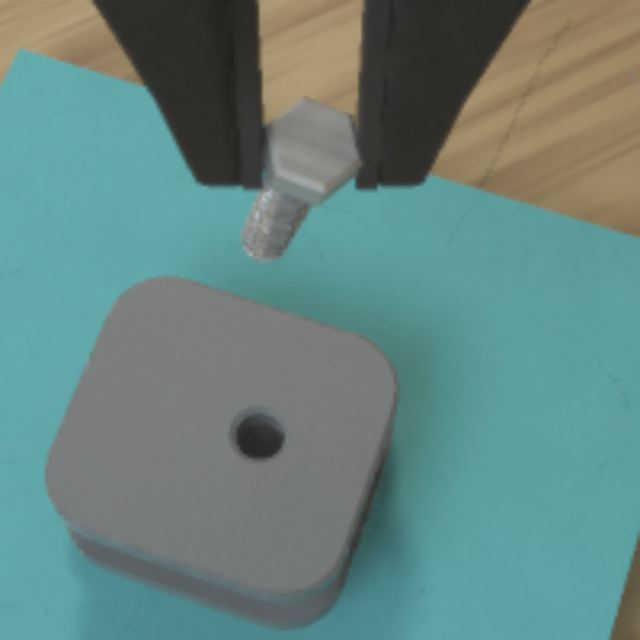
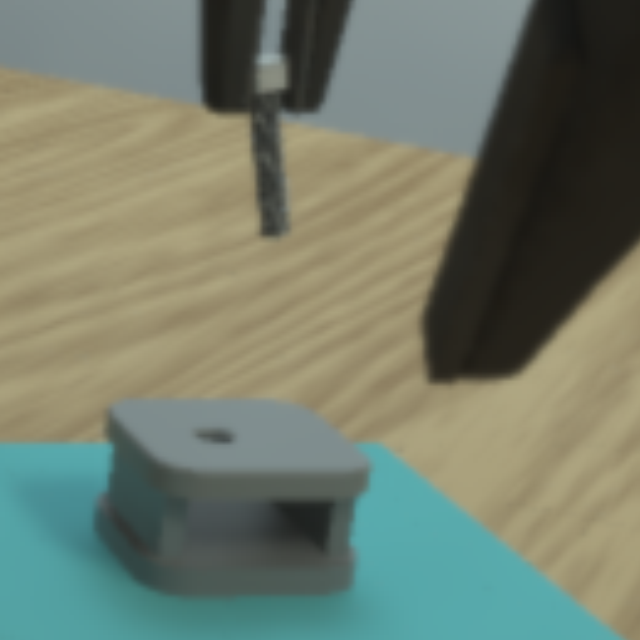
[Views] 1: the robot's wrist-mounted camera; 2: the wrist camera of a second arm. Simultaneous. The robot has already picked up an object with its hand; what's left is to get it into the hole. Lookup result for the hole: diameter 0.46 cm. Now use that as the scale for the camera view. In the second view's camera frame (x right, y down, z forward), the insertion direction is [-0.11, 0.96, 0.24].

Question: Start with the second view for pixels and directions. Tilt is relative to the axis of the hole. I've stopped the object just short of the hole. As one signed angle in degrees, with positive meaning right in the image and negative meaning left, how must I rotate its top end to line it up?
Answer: 13°

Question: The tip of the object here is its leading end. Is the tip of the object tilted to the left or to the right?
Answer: The tip is tilted to the right.

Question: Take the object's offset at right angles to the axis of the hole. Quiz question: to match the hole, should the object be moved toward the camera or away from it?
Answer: Away from it

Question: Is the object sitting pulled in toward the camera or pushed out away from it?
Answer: Pulled in toward the camera, 5.9 mm.

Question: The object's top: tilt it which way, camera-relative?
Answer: Away from the camera.

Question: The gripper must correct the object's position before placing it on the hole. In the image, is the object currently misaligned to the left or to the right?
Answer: To the right
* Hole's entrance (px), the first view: (260, 434)
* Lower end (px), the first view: (264, 238)
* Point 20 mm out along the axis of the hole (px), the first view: (253, 358)
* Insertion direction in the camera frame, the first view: [-0.03, 0.51, 0.86]
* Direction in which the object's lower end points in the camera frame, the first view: [-0.22, 0.39, 0.89]
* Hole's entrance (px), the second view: (214, 434)
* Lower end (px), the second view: (275, 234)
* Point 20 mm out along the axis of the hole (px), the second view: (234, 282)
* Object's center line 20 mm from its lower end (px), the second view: (260, 70)
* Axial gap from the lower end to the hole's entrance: 28.1 mm
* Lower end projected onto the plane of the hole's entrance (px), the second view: (245, 454)
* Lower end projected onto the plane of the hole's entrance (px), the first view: (271, 363)

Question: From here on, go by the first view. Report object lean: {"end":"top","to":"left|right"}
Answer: {"end":"top","to":"right"}

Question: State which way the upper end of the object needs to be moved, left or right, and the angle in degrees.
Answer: Left, 10 degrees
